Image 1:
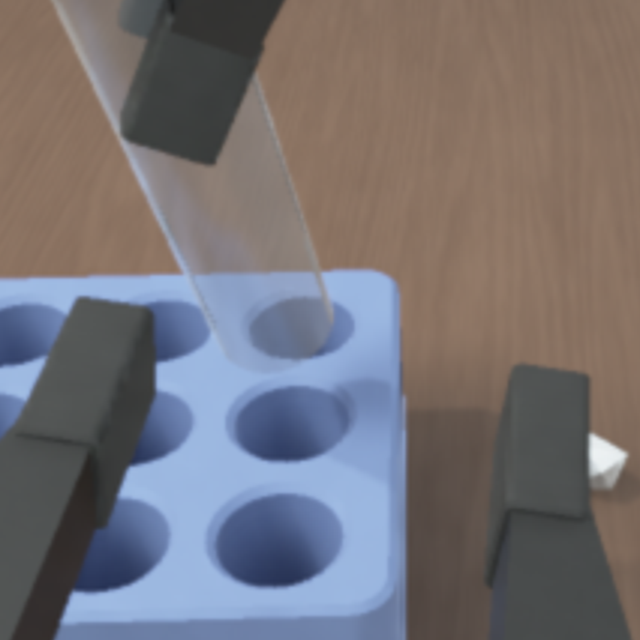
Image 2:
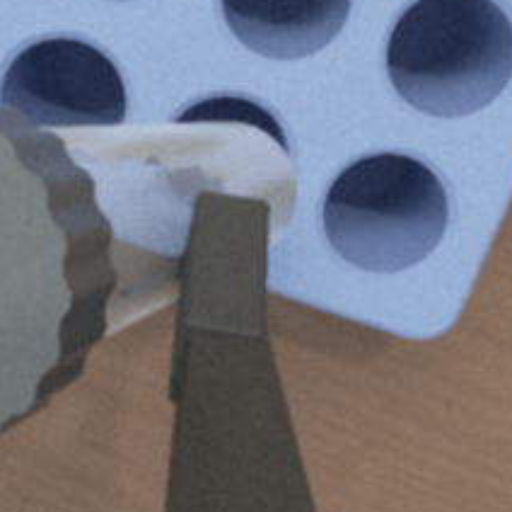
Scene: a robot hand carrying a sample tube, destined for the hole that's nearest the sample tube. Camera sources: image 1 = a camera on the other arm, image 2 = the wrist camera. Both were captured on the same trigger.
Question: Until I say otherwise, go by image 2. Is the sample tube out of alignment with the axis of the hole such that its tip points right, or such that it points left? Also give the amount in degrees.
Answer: 15.5° right

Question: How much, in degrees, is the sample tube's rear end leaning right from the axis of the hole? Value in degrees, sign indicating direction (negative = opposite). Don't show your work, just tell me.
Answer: -15.5

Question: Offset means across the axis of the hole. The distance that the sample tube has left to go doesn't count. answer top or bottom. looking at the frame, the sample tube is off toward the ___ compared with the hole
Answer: top

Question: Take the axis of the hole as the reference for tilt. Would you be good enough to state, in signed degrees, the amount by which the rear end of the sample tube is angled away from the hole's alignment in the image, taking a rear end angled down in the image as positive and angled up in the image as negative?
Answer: -11.7°

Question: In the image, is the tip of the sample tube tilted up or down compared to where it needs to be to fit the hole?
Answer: down
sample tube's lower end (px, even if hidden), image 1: (275, 324)
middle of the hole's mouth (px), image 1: (291, 417)
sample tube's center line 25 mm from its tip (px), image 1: (250, 261)
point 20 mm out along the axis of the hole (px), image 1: (284, 354)
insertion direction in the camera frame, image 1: [0.01, 0.79, 0.61]
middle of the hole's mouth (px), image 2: (225, 160)
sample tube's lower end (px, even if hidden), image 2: (229, 191)
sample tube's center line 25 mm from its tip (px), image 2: (196, 200)
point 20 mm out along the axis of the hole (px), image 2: (228, 184)
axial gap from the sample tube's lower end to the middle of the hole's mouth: 29 mm
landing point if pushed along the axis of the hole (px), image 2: (226, 155)
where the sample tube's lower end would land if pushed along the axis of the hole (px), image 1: (286, 417)
